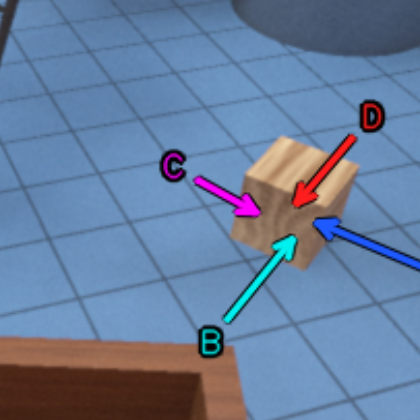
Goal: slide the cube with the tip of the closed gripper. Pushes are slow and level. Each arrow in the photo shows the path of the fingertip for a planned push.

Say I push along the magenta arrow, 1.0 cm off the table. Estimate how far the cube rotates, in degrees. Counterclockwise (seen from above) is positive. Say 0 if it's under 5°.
16
